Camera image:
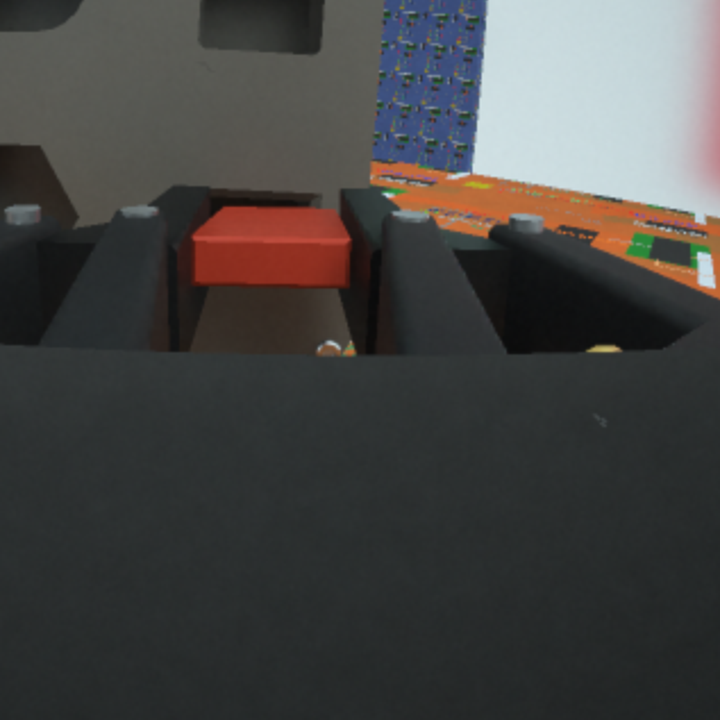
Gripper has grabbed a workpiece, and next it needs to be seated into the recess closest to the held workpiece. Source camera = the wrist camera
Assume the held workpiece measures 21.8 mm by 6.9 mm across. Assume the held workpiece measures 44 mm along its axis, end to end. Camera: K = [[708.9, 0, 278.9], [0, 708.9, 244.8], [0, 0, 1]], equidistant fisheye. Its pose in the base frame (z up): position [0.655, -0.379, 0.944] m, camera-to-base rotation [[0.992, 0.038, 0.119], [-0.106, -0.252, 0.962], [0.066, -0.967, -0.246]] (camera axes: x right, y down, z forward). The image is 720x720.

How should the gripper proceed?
Swing the workpiece's rear end 6° right and 6° down in the image, pivoting on its leading end. Roll it 3° clockwise, as seen from its rear end. Shift the workpiece 5.9 mm left. Then guide it straight in.
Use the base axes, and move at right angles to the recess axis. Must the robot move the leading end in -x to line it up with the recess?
Yes
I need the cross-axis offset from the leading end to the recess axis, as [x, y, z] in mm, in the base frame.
[-5.9, 0.2, -1.2]
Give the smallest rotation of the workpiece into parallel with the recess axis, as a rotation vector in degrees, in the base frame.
[6, 0, 6]
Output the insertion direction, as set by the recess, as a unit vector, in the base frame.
[0.03, 1.00, 0.00]
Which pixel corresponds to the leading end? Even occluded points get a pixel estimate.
[279, 224]
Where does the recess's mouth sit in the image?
[248, 224]
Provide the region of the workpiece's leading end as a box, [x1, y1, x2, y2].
[227, 209, 331, 240]
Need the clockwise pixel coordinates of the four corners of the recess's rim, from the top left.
[187, 196], [311, 203], [308, 252], [185, 246]
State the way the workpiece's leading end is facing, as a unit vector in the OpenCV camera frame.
[0.03, -0.15, 0.99]
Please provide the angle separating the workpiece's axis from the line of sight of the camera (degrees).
7°
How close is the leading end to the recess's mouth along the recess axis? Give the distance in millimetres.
Can't tell exactly from nearly end-on: probably 1 to 16 mm. A side view would settle it.
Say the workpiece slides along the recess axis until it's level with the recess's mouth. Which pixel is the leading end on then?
[277, 220]
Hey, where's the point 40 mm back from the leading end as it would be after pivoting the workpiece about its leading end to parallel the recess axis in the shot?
[299, 287]
